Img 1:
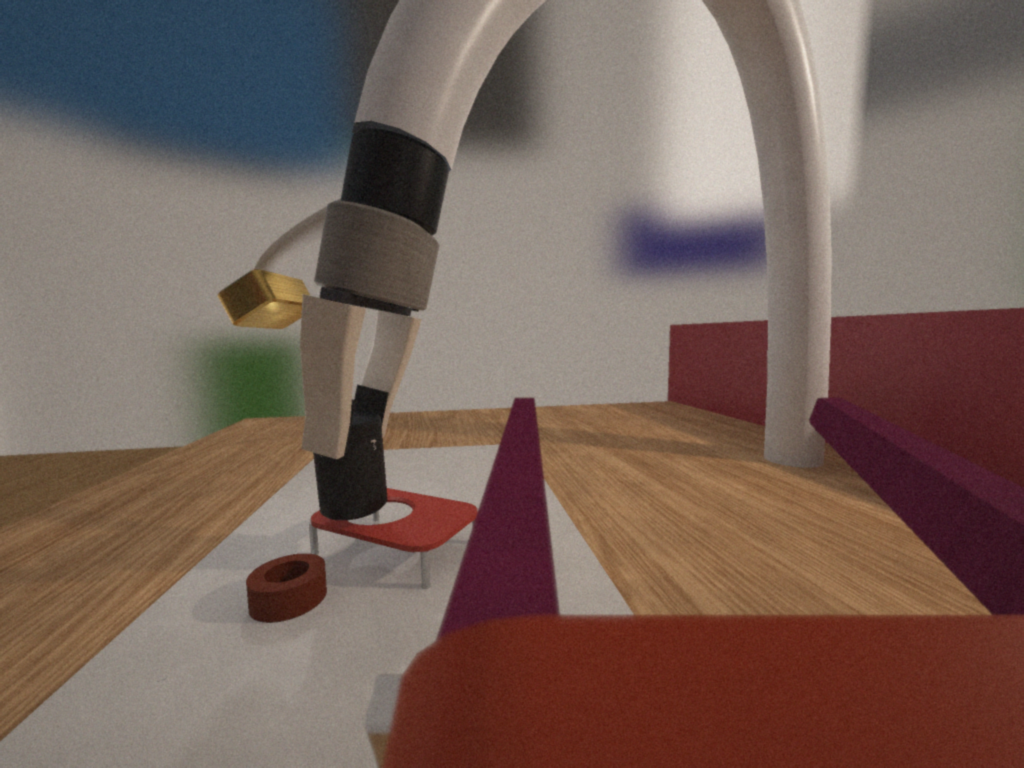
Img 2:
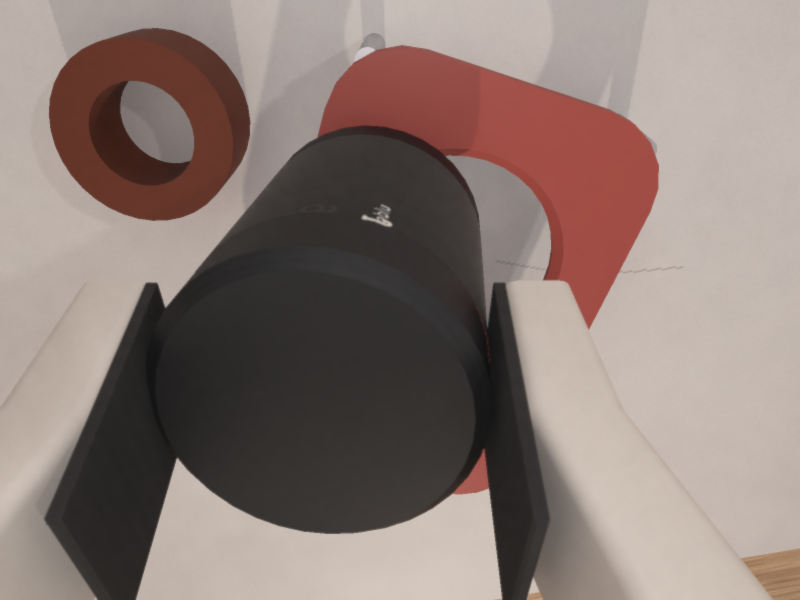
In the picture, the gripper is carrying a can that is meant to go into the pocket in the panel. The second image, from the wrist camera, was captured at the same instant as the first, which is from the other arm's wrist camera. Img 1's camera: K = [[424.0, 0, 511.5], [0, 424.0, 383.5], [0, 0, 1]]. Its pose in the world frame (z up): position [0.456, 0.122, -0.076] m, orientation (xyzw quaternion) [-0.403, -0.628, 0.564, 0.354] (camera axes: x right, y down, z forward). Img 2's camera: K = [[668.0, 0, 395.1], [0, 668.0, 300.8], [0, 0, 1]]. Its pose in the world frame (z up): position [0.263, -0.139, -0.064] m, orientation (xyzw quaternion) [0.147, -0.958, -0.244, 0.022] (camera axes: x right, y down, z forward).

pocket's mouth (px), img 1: x=380, y=509
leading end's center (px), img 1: x=354, y=506
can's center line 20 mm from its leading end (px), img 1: x=352, y=478
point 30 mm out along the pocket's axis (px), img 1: x=378, y=467
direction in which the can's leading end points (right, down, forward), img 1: [0.03, 0.99, 0.17]
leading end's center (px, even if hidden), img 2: x=372, y=230
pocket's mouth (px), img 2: x=450, y=258
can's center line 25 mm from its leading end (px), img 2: x=354, y=286
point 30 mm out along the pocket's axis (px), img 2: x=457, y=329
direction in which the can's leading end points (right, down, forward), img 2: [0.09, -0.46, 0.88]
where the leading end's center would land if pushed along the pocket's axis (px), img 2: x=374, y=215
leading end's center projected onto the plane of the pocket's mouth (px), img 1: x=355, y=518
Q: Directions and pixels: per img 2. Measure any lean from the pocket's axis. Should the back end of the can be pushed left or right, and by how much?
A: Right, 3°
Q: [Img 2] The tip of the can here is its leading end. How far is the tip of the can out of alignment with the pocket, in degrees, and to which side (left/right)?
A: 3 degrees, right
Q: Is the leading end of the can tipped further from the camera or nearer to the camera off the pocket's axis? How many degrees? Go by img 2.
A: 1° further
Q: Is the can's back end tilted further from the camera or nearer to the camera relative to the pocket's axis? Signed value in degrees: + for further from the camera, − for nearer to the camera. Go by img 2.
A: -1
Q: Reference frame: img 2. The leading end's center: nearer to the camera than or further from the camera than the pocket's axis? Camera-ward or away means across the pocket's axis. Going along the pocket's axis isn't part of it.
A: nearer
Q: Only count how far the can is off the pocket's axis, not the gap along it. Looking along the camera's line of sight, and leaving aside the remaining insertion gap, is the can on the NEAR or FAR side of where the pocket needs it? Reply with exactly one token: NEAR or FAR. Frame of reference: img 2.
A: NEAR
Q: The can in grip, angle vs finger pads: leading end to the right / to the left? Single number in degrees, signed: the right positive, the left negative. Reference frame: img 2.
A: 5
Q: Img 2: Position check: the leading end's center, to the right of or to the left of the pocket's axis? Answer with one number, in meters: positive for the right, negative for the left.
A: -0.016
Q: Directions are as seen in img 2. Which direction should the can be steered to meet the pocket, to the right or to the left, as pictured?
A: It should be steered to the right.
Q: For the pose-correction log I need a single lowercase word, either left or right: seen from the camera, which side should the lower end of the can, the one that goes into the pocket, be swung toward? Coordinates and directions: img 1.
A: left
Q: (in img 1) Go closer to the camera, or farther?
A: Farther.
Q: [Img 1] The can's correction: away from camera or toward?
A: Away from the camera.
